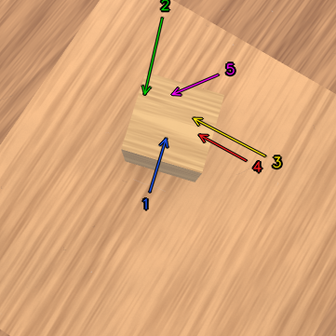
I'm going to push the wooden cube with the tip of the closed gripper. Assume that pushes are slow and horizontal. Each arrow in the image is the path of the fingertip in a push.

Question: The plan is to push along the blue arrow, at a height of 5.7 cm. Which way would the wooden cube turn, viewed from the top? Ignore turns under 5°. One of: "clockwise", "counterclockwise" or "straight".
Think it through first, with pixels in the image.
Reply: The push goes from (149, 191) to (165, 138).
In the image, it goes mostly up.
The center of mass is at (171, 130). Projected to the push's height, it's at (172, 123).
The push's line passes through the center of mass.
Pushing up, through the center of mass, slides it with almost no turn.
Answer: straight
